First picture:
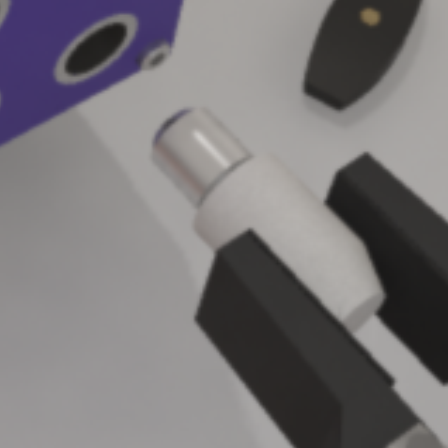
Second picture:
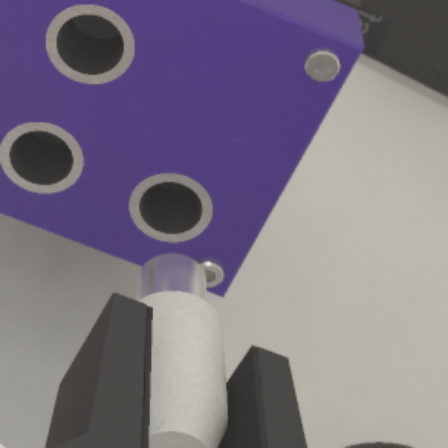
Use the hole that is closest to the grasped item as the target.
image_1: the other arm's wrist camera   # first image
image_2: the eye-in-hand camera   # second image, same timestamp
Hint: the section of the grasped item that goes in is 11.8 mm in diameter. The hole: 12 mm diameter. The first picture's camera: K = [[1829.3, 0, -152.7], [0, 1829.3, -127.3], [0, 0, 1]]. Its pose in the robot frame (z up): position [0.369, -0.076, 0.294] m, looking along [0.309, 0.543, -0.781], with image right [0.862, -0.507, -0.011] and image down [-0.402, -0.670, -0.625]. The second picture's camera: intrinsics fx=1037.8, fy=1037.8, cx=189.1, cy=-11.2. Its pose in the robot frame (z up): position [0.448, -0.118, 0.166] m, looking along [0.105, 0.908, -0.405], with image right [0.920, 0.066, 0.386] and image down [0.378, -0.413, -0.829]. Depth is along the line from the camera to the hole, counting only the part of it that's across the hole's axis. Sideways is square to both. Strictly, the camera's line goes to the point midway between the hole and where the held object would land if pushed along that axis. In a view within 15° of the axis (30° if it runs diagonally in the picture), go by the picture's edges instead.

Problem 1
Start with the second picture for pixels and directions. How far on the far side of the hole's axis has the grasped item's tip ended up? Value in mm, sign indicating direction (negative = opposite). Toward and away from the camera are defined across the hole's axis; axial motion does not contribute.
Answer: 1
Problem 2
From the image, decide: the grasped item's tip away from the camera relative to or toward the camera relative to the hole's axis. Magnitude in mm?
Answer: away, 1 mm
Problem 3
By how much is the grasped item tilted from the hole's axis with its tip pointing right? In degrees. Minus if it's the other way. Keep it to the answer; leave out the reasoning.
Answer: -4
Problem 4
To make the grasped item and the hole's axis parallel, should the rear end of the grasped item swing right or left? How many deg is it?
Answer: left, 4 deg
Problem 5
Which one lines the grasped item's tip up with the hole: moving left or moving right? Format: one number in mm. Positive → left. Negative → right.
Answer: 2
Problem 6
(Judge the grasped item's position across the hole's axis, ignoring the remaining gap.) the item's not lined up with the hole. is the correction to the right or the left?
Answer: to the left
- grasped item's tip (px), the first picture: (172, 127)
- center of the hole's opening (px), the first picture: (96, 49)
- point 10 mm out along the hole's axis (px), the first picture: (133, 95)
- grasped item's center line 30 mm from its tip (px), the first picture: (311, 272)
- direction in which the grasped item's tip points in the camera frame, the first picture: [-0.57, -0.62, 0.54]
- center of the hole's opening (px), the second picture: (170, 208)
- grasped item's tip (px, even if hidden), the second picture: (171, 274)
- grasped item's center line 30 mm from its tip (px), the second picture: (171, 409)
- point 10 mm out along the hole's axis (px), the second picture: (166, 241)
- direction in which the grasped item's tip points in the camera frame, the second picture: [-0.01, -0.41, 0.91]
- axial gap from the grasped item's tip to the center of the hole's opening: 18 mm
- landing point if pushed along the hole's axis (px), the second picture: (179, 212)
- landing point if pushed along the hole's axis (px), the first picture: (105, 44)
